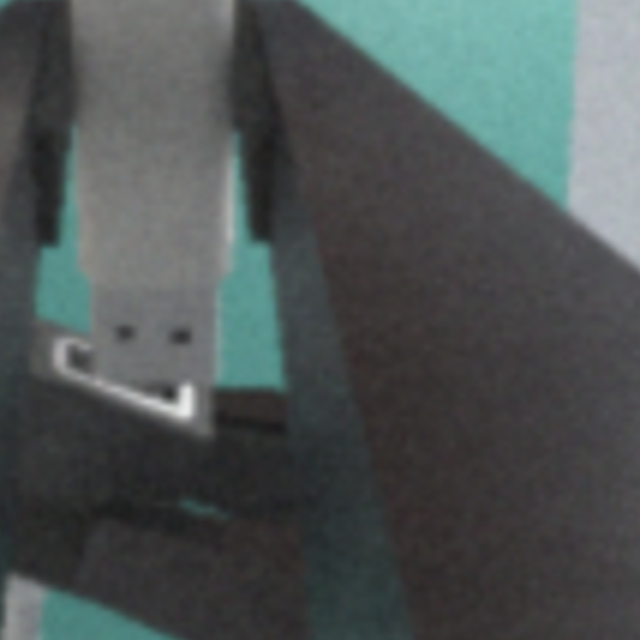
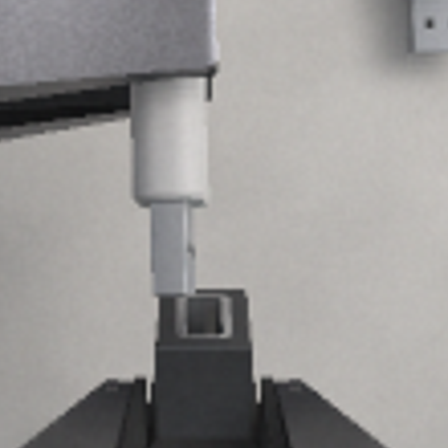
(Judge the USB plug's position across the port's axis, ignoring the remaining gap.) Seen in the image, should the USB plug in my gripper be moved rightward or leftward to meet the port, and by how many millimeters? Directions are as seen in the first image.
Leftward, 2.7 mm
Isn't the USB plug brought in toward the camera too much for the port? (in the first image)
Yes
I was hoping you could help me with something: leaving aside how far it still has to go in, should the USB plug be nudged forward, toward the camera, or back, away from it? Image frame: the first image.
back
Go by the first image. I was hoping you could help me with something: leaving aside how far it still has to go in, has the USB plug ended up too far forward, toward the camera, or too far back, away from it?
forward
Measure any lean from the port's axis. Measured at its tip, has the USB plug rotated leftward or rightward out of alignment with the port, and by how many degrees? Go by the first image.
Rightward, 22°
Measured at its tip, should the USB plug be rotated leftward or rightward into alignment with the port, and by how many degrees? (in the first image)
Leftward, 22°
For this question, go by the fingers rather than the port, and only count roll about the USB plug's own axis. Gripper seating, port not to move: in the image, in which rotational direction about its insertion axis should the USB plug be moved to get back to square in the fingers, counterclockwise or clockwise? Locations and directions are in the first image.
Counterclockwise
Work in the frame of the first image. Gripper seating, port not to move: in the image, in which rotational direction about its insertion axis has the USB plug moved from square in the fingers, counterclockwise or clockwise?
Clockwise
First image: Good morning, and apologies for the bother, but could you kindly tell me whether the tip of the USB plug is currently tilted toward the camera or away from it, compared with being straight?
Away
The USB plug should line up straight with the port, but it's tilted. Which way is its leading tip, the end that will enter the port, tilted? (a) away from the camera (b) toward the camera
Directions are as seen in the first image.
a
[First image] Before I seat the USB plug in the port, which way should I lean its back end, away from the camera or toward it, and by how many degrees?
Away from the camera, by 7 degrees.
